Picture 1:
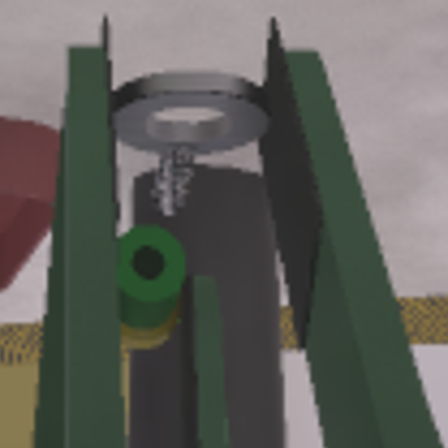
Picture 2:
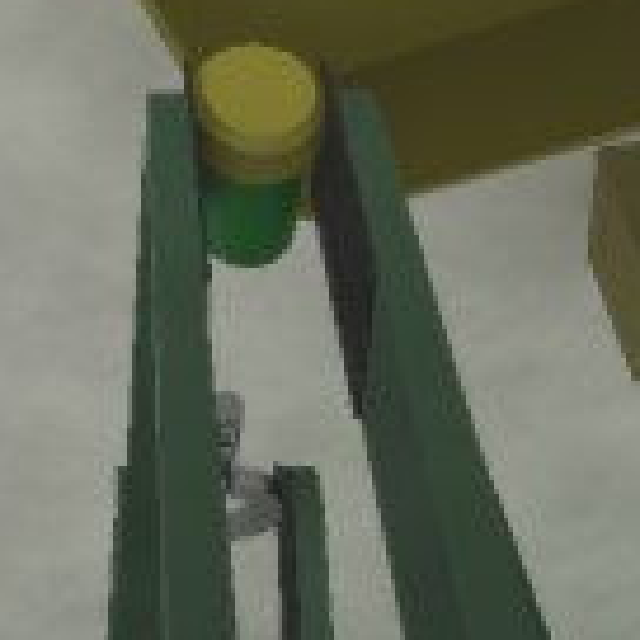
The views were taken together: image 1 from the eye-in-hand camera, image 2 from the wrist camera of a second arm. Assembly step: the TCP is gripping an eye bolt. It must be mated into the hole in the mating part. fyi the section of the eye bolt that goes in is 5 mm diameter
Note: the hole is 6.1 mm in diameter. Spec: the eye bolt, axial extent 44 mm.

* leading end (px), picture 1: [167, 199]
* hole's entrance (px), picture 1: [148, 262]
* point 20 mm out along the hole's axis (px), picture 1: [156, 226]
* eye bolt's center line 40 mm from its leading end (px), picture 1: [192, 94]
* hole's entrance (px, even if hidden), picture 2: [244, 222]
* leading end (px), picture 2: [228, 404]
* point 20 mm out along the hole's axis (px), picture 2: [235, 303]
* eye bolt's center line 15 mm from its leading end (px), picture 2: [222, 452]
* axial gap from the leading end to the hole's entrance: 43 mm
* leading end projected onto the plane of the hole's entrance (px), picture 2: [247, 244]
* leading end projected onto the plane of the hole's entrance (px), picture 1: [148, 281]
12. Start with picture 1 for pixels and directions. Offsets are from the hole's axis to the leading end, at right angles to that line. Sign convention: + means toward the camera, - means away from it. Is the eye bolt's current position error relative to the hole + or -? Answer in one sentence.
The error is +.
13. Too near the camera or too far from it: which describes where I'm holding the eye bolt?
Too near the camera.
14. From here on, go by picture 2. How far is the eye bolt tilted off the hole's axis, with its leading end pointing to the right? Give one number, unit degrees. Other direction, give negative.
0.0
